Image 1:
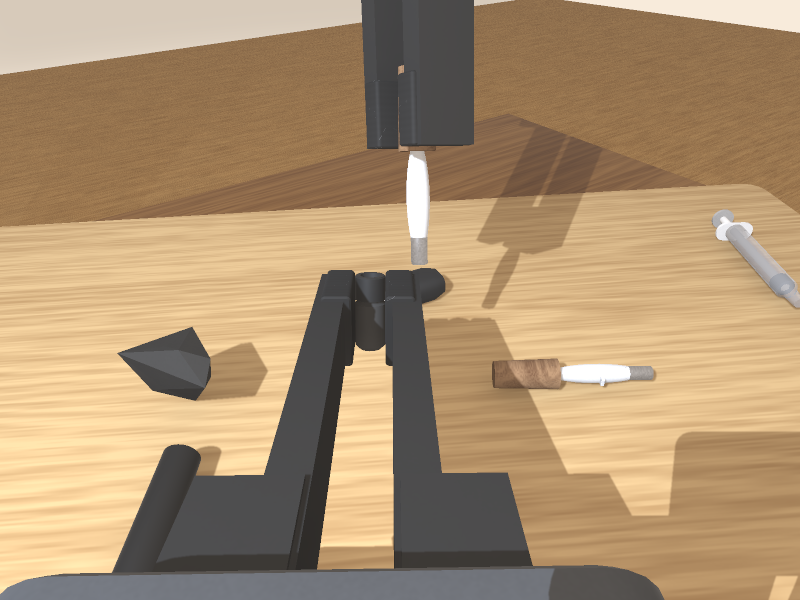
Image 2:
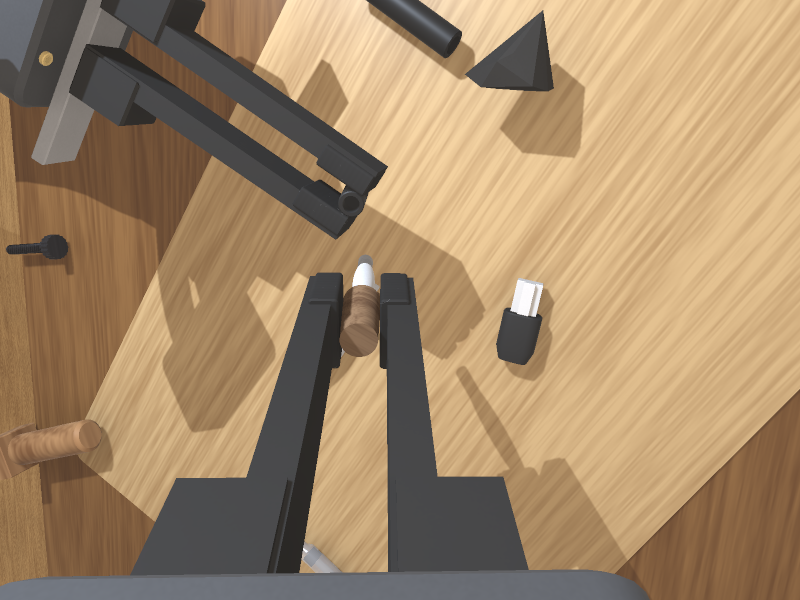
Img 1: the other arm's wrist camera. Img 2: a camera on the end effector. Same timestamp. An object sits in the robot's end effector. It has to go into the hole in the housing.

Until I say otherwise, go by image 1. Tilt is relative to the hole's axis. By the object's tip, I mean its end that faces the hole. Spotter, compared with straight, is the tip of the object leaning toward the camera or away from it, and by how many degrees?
Toward the camera, 2.4°
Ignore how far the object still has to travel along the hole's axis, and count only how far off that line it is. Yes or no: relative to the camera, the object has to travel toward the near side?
Yes
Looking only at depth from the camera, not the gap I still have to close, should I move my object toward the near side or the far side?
Toward the near side.
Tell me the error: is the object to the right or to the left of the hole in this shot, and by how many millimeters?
To the right, 16.0 millimeters
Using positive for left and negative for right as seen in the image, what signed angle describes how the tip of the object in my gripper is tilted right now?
-2.3°
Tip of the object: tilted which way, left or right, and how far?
2.3° to the right
